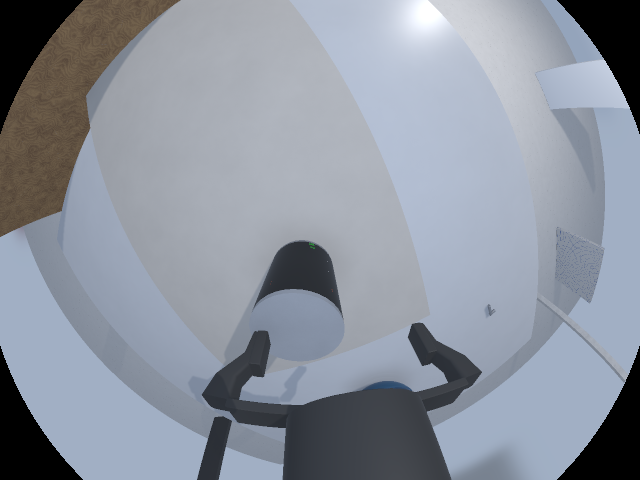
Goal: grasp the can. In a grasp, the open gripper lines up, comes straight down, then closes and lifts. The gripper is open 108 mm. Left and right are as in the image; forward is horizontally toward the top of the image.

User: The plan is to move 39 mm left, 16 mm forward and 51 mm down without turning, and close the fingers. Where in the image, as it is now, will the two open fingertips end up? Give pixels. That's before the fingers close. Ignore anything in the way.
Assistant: [237, 284] and [353, 283]

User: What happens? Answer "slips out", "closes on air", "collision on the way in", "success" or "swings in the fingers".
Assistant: success

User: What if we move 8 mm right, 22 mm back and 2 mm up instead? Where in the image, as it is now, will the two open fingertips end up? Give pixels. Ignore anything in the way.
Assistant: [282, 358] and [412, 348]

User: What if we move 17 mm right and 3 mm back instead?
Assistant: [292, 341] and [426, 330]
